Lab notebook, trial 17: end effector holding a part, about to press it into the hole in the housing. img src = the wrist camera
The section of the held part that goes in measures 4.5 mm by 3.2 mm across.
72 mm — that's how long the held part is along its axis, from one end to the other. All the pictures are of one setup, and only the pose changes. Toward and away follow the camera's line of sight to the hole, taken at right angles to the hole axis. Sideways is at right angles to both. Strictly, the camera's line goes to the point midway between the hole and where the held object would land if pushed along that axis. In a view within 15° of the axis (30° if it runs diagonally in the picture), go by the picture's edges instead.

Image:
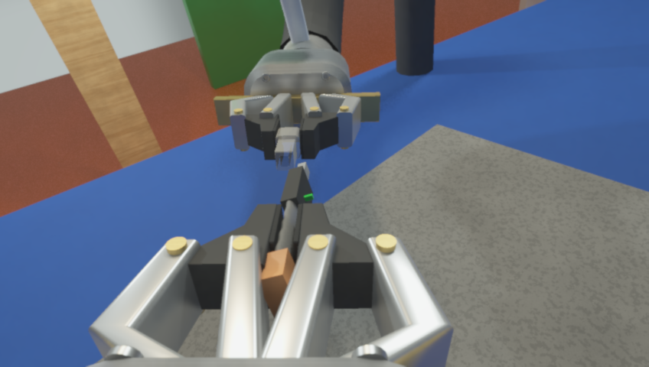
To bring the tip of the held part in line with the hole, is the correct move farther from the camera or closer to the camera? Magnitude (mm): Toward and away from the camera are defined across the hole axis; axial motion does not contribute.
7 mm farther
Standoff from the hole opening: 16 mm

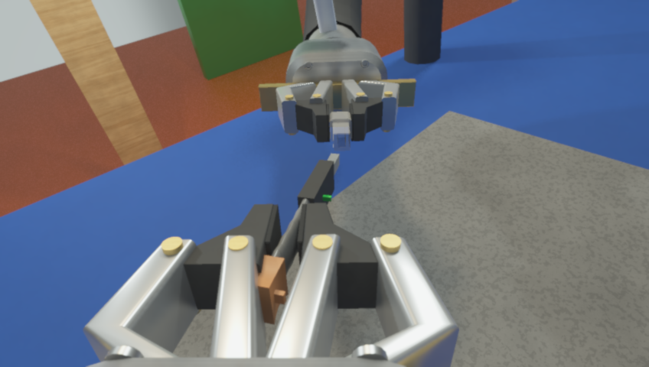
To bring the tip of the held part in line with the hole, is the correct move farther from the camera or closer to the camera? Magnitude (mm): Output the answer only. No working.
10 mm farther
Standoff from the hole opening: 34 mm

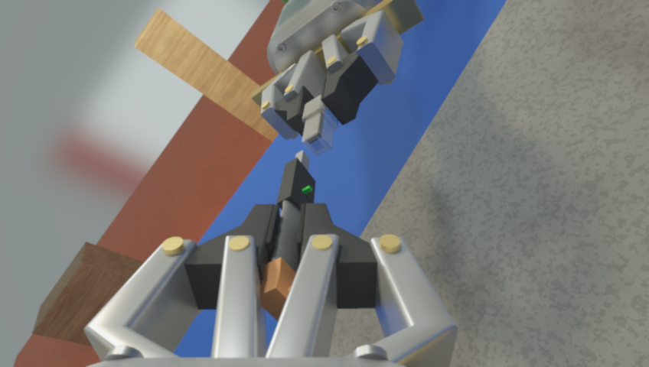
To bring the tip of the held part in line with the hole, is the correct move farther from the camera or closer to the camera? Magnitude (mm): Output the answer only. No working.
5 mm closer
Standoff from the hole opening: 2 mm

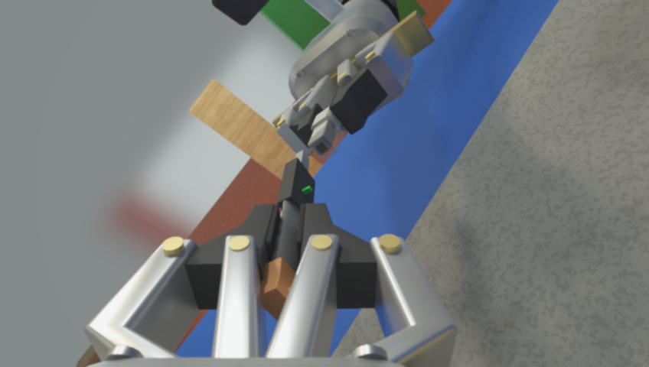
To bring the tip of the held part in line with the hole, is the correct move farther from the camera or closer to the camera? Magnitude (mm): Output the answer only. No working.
4 mm closer
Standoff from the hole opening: 4 mm

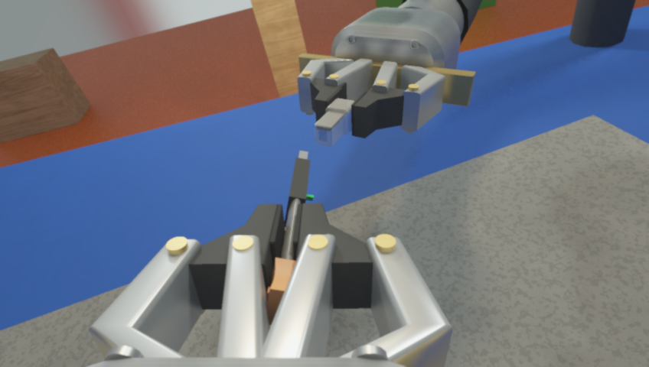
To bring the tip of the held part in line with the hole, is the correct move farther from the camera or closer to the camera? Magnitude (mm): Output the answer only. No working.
0 mm
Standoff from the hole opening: 16 mm

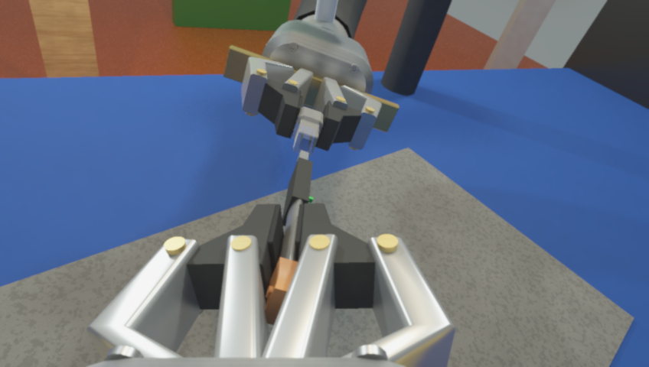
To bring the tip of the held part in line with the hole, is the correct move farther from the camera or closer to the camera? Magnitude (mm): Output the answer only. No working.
1 mm closer
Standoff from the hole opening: 7 mm

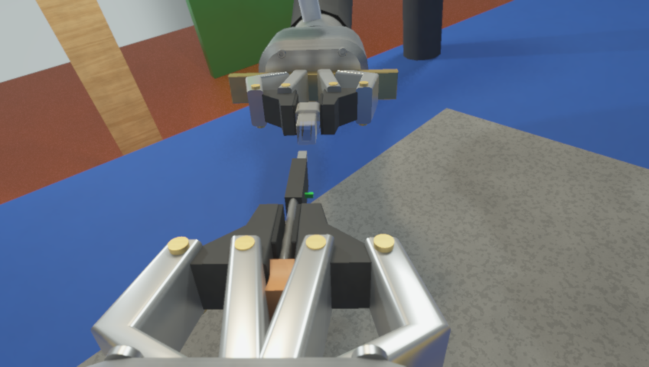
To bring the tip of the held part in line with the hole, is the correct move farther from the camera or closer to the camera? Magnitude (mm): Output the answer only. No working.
0 mm
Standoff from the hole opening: 19 mm

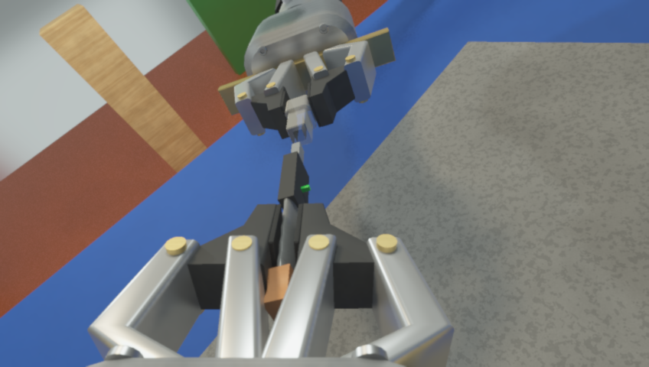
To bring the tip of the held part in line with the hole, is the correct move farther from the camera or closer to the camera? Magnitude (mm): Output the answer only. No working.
0 mm
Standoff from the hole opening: 9 mm
